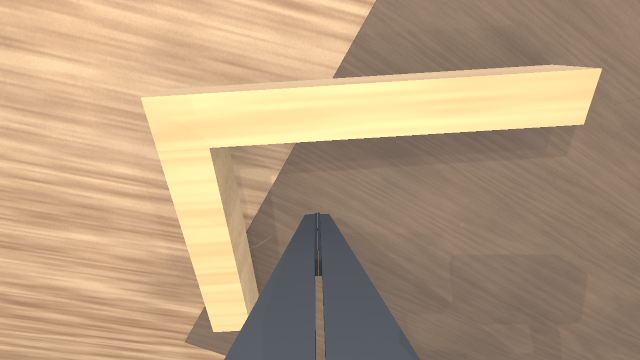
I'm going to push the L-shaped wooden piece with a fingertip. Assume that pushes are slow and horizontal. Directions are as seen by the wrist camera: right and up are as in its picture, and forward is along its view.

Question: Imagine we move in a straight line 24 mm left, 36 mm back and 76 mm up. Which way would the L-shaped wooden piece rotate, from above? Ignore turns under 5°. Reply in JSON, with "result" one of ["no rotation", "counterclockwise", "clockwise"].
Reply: {"result": "no rotation"}

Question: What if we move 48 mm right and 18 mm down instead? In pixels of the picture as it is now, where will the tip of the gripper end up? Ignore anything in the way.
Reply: [420, 258]
